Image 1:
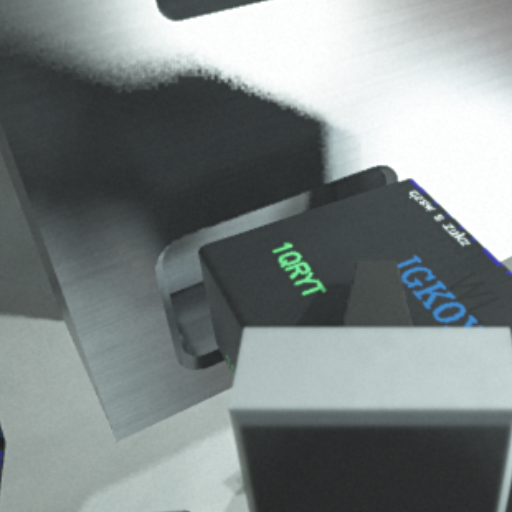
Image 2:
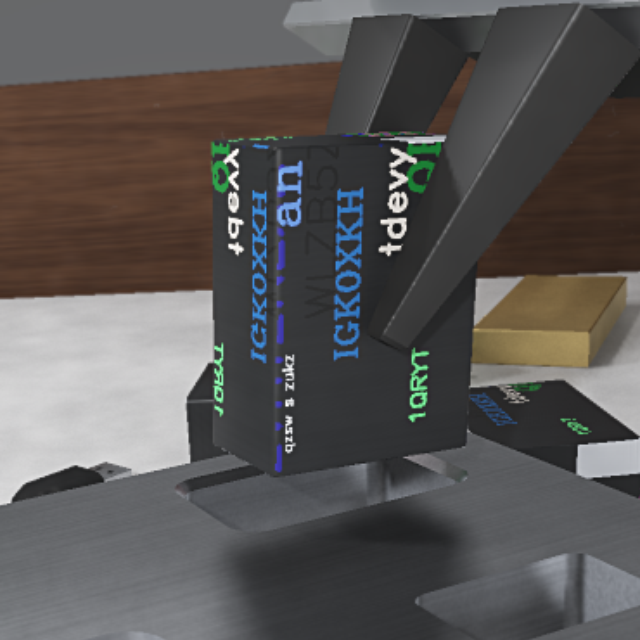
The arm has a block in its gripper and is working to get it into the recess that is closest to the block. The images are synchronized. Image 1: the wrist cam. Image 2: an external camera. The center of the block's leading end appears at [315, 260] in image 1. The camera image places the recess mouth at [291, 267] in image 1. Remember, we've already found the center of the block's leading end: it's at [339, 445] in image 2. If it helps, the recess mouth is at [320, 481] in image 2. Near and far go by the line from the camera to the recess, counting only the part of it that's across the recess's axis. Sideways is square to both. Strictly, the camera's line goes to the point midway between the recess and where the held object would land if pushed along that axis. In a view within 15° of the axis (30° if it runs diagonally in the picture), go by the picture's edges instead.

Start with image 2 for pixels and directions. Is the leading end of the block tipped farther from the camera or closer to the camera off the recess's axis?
closer
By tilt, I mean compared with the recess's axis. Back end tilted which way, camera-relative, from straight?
Away from the camera.
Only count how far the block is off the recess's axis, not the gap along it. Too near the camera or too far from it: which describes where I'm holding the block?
Too near the camera.
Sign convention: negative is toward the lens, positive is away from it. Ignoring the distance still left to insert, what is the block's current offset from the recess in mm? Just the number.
-8
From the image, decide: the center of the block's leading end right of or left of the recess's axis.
right
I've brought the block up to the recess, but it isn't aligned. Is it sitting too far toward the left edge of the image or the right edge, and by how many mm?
The right edge, 4 mm
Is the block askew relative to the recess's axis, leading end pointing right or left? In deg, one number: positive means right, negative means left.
-3
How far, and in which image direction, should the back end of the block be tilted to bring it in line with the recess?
3° to the left
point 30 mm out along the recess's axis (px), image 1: [369, 360]
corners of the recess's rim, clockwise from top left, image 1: [162, 252], [391, 167], [390, 279], [189, 369]
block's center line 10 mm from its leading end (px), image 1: [339, 291]
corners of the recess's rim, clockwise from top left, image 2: [176, 485], [380, 438], [467, 476], [248, 531]
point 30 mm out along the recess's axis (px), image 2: [314, 336]
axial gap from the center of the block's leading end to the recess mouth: 10 mm
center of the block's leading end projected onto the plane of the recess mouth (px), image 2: [341, 494]
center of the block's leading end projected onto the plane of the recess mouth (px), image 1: [290, 232]
